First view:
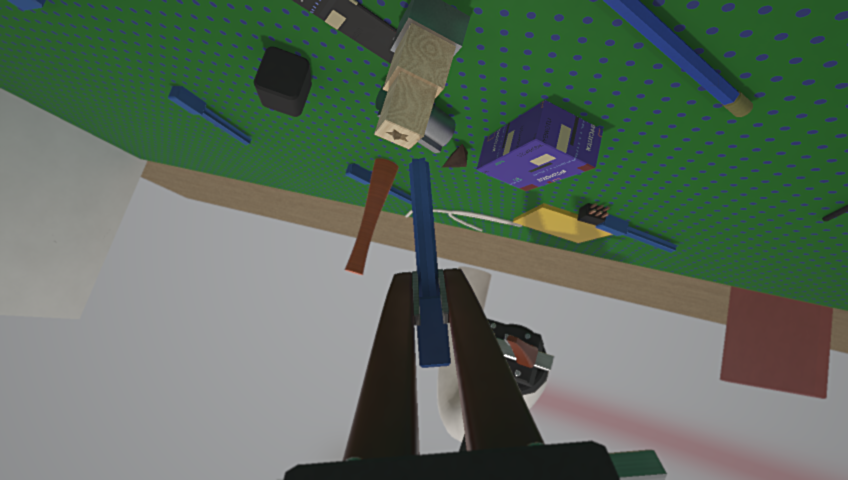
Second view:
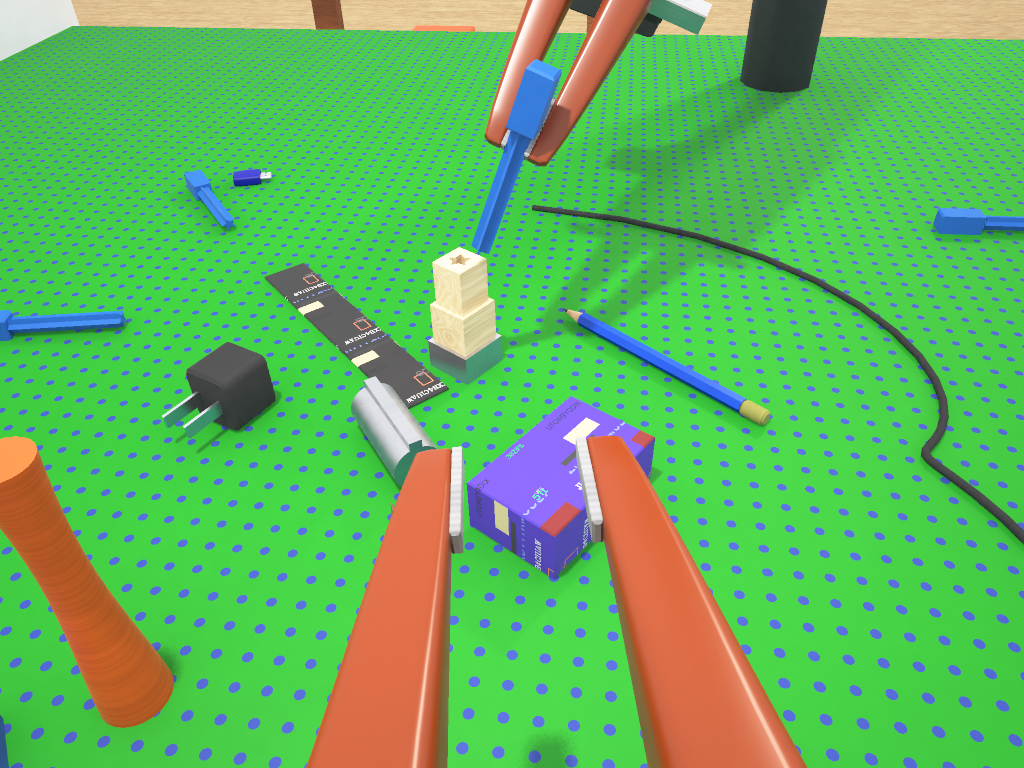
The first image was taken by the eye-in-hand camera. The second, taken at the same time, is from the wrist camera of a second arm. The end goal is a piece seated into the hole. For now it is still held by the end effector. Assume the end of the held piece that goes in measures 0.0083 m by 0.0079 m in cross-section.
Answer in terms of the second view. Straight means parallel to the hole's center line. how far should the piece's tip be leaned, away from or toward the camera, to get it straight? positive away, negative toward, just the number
-5.6°
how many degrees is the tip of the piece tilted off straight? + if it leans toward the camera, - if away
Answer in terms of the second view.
-5.6°
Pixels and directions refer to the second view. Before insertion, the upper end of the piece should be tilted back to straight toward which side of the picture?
Left
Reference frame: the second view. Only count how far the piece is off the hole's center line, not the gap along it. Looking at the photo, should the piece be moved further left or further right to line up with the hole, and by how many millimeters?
Further left, 9.4 mm
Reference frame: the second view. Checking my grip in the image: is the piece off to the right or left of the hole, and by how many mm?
Right, 9.4 mm
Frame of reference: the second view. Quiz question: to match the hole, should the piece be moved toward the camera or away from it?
Away from it
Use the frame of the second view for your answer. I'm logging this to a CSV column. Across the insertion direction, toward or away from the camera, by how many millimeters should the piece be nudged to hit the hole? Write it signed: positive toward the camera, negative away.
-5.5
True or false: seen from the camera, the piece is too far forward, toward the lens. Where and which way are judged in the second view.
True
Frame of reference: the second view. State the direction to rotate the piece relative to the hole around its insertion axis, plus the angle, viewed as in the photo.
clockwise, 23.4°
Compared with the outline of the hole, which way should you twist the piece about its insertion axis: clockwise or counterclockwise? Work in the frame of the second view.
Twist it clockwise.
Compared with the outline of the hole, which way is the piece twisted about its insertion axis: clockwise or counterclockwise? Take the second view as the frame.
It's twisted counterclockwise.
